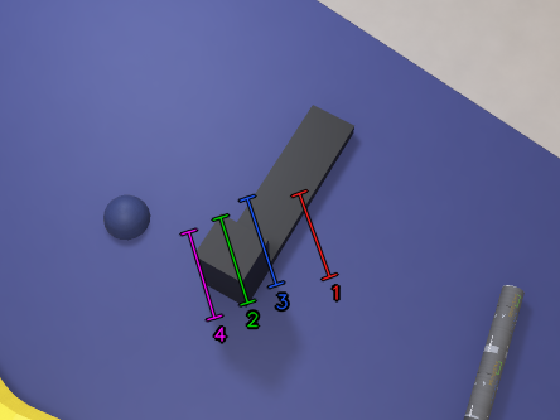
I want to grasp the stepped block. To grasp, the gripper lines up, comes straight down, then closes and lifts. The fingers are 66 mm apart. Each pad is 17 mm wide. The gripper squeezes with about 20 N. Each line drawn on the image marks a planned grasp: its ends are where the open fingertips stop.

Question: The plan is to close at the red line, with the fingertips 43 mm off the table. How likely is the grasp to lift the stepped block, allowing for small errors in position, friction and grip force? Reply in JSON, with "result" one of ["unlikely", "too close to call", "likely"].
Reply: {"result": "unlikely"}
